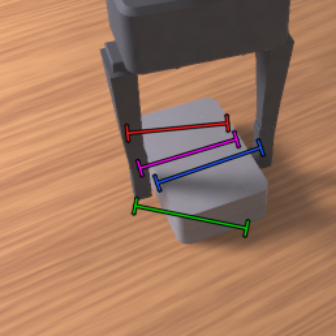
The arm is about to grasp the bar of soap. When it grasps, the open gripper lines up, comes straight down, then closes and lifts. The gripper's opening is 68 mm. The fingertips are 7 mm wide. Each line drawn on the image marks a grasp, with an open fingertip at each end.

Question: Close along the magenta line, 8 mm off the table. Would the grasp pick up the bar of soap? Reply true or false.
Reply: true
